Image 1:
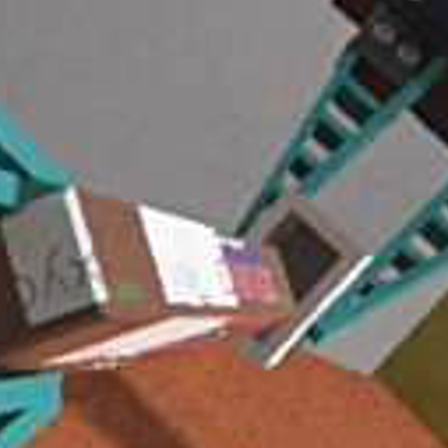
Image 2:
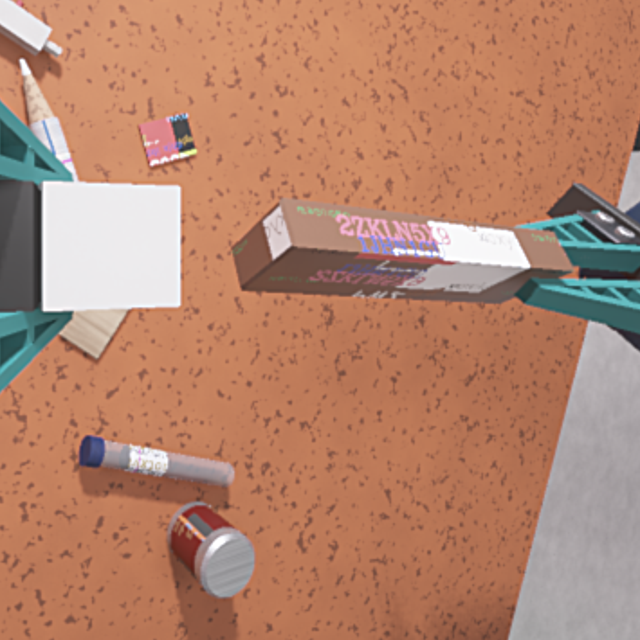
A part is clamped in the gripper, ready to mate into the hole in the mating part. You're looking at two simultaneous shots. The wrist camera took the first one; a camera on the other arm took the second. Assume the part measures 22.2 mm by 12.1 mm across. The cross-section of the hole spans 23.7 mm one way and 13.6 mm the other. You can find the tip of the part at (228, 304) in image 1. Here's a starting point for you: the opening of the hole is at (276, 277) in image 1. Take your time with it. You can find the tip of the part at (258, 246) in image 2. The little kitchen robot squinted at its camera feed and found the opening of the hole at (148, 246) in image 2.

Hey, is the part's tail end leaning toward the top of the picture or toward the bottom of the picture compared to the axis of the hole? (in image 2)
down

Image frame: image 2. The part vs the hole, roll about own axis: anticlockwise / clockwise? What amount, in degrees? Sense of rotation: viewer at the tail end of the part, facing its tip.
clockwise, 29°

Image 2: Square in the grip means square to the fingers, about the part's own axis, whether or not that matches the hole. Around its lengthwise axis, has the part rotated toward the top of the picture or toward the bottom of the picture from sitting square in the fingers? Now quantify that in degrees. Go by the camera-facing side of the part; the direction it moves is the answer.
down, 20°

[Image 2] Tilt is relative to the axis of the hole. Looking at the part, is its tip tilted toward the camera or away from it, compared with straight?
toward

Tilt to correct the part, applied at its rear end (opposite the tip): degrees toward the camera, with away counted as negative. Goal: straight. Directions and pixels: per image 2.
2°

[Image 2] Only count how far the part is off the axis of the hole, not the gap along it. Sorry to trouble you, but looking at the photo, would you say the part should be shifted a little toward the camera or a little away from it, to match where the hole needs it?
toward

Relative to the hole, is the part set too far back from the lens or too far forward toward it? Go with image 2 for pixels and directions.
Too far back from the lens, 7 mm.

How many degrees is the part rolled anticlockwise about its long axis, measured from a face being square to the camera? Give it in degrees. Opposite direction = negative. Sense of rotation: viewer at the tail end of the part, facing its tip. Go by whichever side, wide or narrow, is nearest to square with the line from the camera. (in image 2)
-31
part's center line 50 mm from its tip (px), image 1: (131, 299)
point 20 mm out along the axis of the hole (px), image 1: (263, 275)
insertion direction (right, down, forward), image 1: [0.18, 0.00, 0.98]
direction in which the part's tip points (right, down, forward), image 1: [0.26, 0.02, 0.96]
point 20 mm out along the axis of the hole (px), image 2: (238, 246)
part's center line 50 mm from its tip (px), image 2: (421, 260)
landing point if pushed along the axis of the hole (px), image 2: (137, 246)
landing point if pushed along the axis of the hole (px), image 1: (252, 303)

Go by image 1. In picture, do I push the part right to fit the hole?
Yes

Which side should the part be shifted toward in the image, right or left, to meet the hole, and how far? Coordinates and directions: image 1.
Right, 5 mm
